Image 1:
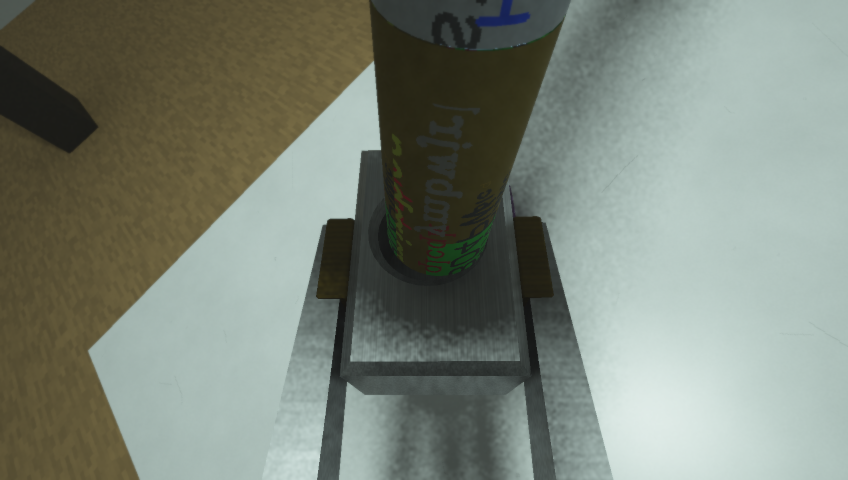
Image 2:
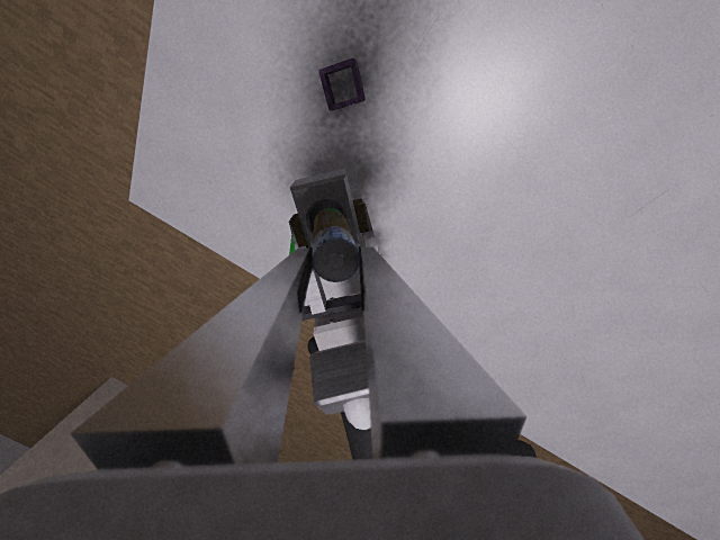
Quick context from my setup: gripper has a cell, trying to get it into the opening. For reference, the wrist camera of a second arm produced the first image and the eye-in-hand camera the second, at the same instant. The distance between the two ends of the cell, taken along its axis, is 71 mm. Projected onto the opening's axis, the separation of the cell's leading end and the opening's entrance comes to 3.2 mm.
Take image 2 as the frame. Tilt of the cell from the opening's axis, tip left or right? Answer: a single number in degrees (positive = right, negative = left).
-3
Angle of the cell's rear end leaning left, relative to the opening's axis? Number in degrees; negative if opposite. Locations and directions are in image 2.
-3
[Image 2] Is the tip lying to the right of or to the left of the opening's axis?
Right
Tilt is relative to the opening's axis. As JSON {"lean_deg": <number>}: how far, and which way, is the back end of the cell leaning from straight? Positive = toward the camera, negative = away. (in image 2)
{"lean_deg": 4}
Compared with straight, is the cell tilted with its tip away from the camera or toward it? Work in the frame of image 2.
It's tilted with its tip away from the camera.
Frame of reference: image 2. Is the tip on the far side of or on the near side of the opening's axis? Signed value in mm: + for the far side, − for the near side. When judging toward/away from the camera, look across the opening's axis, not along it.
1.7
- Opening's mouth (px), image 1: (428, 229)
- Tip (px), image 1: (437, 232)
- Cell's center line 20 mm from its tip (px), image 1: (444, 171)
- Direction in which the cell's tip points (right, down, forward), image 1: [-0.04, 0.50, 0.86]
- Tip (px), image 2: (330, 223)
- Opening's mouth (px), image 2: (326, 219)
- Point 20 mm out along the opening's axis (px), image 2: (325, 228)
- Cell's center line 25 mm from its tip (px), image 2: (331, 233)
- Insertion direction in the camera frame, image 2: [-0.08, -0.43, 0.90]
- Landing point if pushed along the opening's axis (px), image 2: (330, 222)
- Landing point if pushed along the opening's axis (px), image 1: (437, 239)
